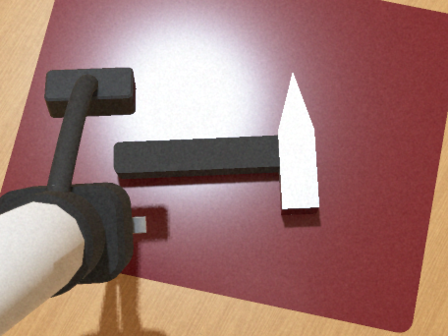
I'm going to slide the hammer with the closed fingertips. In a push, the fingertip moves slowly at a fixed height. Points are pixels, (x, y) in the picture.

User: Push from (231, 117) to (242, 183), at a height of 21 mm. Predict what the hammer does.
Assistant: It slides, and turns counterclockwise by about 40° (seen from above).
